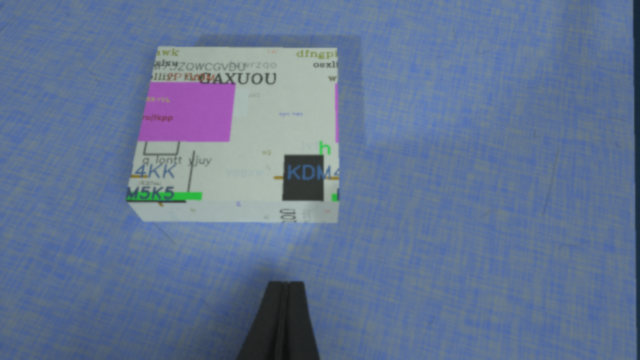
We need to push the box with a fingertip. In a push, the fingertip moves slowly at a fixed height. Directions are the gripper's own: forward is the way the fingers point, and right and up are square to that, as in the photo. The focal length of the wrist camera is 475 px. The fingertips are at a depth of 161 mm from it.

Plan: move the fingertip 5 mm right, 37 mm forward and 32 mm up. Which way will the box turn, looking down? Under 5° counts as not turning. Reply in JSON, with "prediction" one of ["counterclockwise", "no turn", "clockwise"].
{"prediction": "counterclockwise"}
